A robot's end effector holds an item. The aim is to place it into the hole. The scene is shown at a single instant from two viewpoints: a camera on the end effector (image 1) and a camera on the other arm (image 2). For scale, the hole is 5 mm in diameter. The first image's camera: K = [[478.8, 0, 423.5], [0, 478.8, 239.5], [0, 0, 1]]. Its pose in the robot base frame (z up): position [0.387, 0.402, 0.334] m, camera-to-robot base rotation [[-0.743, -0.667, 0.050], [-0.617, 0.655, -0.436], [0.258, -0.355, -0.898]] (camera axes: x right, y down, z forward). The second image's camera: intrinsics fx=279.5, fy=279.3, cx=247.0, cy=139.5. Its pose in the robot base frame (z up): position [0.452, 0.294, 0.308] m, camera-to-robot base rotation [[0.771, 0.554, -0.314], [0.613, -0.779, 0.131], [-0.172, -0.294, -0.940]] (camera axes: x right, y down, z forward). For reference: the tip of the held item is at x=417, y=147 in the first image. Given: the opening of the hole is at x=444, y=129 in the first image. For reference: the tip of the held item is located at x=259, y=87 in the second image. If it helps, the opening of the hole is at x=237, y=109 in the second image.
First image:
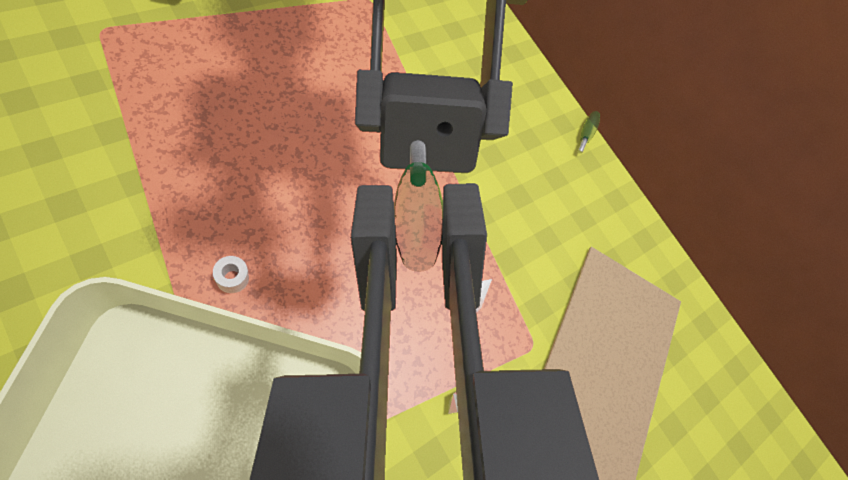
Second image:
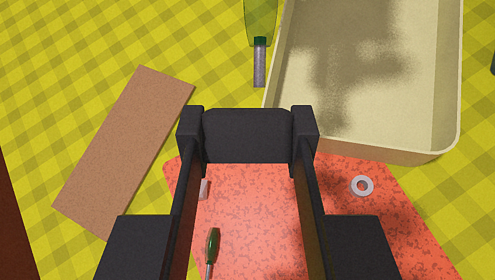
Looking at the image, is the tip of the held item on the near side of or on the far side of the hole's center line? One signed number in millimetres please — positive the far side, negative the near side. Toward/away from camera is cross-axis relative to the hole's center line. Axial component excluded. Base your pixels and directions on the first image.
0.8
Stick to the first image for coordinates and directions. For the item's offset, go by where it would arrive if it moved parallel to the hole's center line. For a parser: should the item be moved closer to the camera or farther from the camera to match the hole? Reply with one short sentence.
It should be moved closer to the camera.
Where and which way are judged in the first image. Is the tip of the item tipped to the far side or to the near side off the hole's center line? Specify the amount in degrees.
far side, 1°
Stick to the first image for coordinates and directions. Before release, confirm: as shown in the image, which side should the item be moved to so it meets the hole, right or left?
Right
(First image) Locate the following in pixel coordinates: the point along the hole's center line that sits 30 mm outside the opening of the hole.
x=451, y=187
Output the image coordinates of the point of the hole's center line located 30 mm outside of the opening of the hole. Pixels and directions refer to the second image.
x=236, y=22
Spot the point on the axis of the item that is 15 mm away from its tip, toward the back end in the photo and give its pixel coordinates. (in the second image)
x=260, y=44
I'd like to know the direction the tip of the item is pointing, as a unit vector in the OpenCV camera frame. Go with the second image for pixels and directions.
[-0.01, 0.98, 0.18]
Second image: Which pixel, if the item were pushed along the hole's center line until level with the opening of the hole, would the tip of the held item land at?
x=259, y=109
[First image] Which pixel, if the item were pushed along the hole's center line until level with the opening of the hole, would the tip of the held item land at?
x=417, y=133
